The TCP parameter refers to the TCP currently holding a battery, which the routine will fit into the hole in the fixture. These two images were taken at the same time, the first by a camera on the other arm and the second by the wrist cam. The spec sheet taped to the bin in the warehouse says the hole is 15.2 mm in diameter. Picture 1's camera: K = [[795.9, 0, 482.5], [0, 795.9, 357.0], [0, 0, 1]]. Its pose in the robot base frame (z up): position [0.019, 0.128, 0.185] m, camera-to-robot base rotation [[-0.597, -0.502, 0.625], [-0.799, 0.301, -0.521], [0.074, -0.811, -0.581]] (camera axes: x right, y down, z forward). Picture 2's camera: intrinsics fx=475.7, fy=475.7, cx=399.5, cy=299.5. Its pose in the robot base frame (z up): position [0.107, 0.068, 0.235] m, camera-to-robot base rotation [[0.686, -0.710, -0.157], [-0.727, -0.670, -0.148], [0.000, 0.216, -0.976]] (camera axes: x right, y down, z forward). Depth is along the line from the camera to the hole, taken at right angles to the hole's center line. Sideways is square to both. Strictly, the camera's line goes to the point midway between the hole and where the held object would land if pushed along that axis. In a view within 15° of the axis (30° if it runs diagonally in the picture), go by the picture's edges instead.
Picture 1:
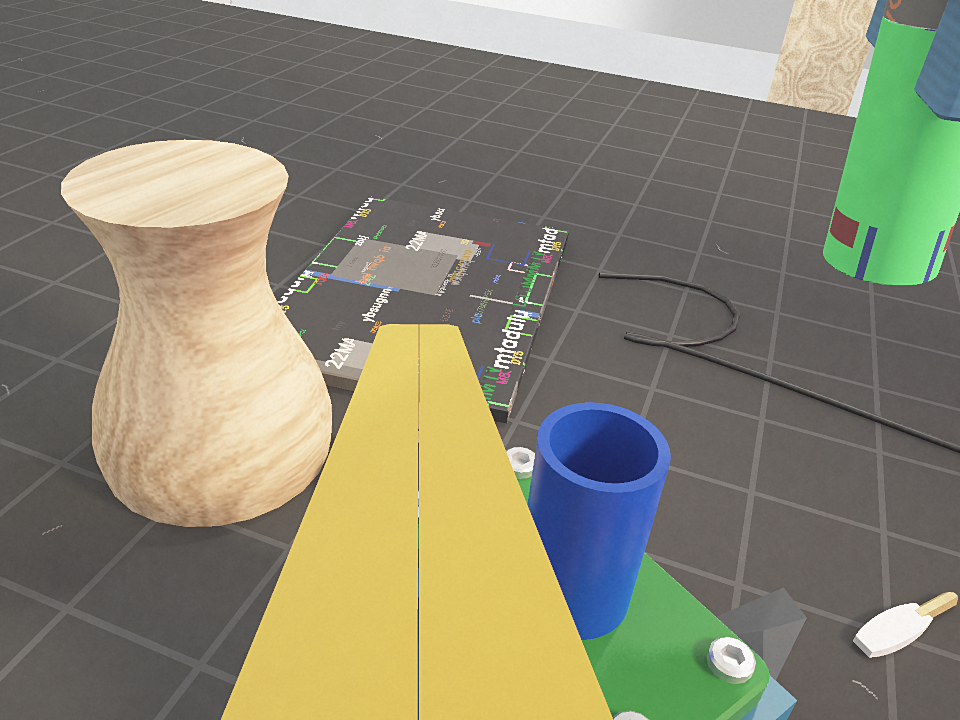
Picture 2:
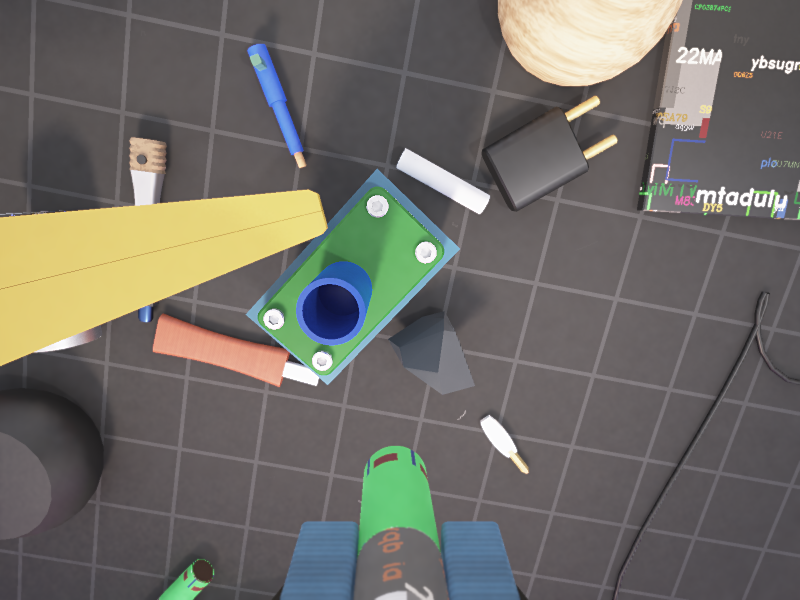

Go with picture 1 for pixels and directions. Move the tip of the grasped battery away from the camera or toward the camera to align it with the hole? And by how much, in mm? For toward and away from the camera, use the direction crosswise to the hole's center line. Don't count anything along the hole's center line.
24.7 mm toward
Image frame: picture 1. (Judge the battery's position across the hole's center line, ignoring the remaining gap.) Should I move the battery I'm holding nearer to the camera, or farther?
I should move it nearer.
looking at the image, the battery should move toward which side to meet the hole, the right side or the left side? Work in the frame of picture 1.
the left side
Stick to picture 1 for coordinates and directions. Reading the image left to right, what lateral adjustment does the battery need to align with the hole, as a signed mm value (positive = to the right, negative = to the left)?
-27.0 mm
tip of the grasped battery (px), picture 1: (878, 263)
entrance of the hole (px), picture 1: (603, 444)
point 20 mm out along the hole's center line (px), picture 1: (629, 324)
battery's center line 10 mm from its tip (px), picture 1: (899, 192)
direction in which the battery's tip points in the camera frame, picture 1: [0.00, 0.84, 0.54]
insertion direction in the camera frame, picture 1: [-0.07, 0.81, 0.58]
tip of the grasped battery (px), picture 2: (395, 474)
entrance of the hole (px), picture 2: (330, 312)
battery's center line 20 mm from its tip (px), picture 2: (397, 527)
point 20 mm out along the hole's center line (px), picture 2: (318, 333)
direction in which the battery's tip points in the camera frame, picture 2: [-0.03, -0.14, 0.99]
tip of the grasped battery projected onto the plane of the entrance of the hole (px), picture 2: (396, 423)
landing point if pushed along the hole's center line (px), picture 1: (819, 406)
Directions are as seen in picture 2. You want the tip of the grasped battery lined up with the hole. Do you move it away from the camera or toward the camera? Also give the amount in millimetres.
28.0 mm toward
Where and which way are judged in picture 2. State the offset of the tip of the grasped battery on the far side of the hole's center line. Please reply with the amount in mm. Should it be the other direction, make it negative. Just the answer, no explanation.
+28.0
